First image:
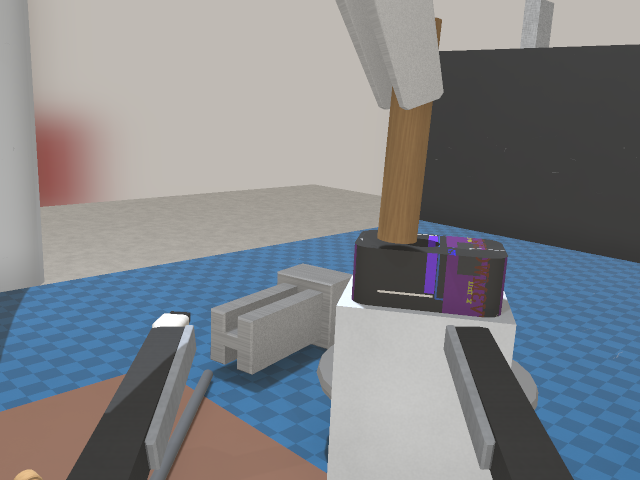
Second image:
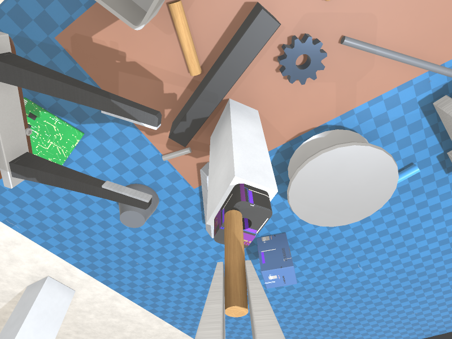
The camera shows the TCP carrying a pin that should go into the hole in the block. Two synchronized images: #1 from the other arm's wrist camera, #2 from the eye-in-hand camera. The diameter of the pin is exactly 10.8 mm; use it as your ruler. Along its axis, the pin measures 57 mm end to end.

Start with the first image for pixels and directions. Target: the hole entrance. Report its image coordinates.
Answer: (420, 242)

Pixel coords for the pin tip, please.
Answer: (396, 239)

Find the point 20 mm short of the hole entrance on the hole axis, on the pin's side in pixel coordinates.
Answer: (426, 173)

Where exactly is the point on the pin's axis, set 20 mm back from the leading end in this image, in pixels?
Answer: (404, 166)

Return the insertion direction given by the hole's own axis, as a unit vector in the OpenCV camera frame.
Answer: [-0.05, 0.97, 0.22]

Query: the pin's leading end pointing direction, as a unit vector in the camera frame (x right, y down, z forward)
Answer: [-0.08, 0.97, 0.22]

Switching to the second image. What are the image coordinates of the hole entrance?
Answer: (243, 223)

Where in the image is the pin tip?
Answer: (233, 216)

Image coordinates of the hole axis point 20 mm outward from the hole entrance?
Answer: (245, 249)

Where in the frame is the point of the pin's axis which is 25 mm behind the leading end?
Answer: (234, 250)

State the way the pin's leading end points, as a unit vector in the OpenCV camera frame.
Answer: [-0.01, -0.62, 0.78]

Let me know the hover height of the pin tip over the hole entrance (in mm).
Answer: 2.6

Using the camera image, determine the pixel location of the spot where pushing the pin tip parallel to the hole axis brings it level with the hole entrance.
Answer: (233, 212)

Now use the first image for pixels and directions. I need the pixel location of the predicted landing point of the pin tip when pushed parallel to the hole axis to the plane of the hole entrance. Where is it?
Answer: (396, 248)

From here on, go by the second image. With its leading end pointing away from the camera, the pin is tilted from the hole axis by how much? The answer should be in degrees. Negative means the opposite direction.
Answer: -1.5

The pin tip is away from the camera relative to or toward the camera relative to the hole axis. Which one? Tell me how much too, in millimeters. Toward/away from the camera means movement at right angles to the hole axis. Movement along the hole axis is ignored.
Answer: 10.6 mm toward

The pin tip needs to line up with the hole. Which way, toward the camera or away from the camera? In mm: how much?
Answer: 10.6 mm away

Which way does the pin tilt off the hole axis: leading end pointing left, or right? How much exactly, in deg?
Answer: 0.9 degrees right

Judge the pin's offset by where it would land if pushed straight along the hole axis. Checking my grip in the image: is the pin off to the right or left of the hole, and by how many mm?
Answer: Left, 5.8 mm

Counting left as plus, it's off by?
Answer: 5.8 mm

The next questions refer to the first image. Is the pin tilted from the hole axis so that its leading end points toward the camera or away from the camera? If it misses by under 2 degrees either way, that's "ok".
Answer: ok

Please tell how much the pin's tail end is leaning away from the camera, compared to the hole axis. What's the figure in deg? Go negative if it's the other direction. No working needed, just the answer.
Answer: -0.2
